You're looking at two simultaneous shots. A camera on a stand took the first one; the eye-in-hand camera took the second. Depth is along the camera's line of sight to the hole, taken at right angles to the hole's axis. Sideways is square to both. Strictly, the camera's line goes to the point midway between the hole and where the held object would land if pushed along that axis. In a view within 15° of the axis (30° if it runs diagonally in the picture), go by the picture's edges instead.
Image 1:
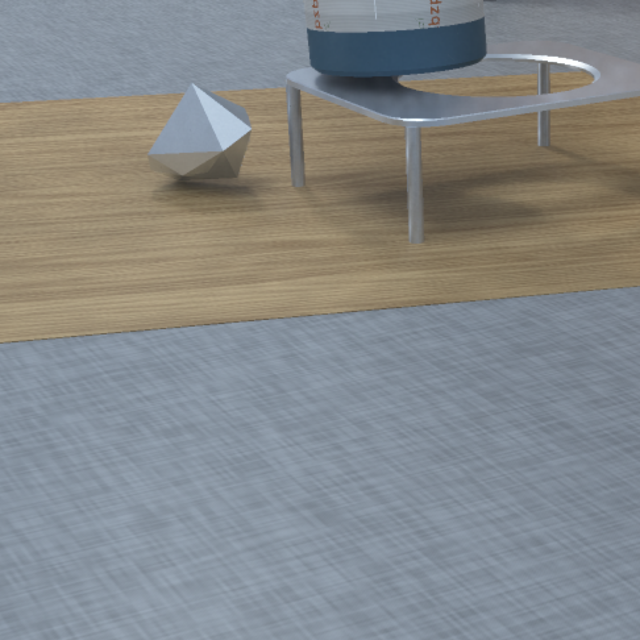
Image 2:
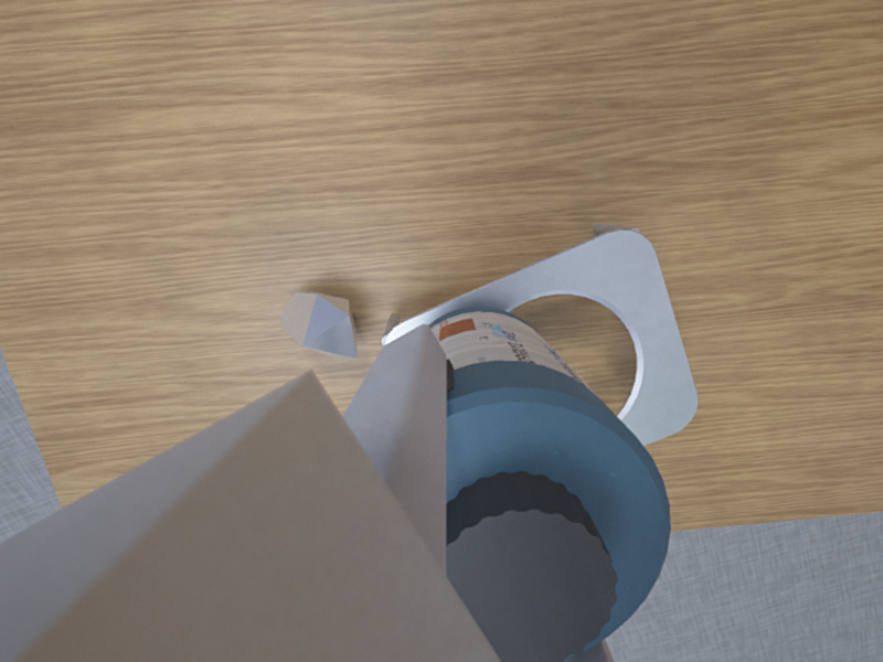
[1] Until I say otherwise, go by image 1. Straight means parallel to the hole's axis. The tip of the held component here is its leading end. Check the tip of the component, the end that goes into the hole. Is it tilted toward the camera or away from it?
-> Toward the camera
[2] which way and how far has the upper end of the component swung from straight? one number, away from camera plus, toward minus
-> +4°
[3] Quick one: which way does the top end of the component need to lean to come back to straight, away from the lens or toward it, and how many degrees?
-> Toward the lens, 4°
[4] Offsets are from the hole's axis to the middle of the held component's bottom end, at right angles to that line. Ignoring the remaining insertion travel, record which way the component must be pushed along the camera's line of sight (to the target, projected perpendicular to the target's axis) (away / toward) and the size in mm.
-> Away, 3.6 mm
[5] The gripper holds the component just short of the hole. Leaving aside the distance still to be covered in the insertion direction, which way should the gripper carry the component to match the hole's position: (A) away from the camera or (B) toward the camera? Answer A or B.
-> A
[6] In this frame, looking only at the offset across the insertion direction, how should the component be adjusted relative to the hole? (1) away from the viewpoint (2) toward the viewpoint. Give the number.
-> 1
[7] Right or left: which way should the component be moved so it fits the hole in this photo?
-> right
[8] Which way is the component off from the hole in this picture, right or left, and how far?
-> Left, 33.8 mm
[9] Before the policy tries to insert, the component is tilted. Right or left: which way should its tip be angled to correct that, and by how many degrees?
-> Left, 3 degrees
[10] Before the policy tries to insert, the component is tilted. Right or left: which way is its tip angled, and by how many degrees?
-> Right, 3 degrees
